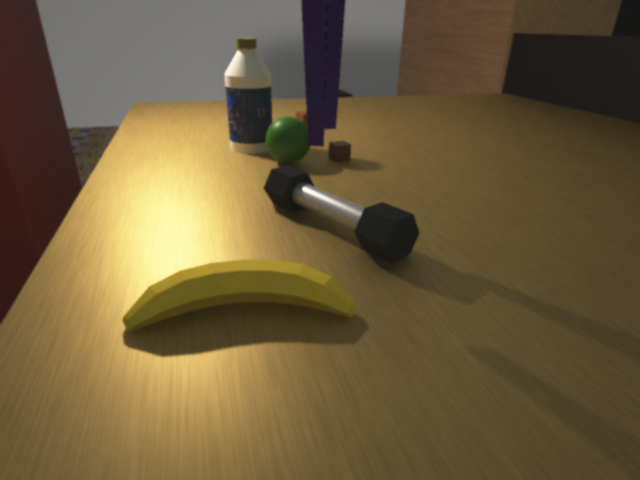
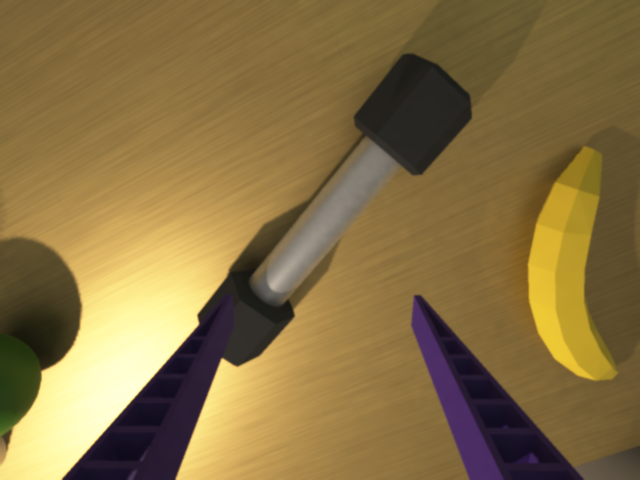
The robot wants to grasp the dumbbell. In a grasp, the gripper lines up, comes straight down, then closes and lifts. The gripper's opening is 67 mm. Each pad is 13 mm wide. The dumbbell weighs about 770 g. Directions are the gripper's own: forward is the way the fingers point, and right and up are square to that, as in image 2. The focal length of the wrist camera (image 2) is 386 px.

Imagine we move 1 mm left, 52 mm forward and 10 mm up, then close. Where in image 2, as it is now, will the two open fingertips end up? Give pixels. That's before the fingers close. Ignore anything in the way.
(253, 239) and (389, 239)

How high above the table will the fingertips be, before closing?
38 mm

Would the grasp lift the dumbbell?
No
